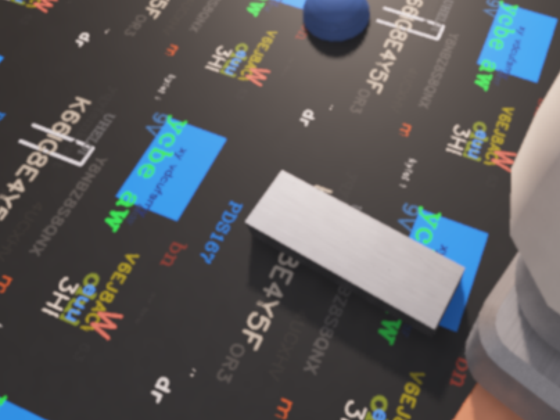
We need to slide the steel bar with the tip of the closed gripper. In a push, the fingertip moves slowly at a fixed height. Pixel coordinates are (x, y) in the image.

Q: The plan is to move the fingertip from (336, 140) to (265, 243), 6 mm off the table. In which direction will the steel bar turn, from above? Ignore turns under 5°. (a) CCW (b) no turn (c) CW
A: a

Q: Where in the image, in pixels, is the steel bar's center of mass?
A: (354, 250)
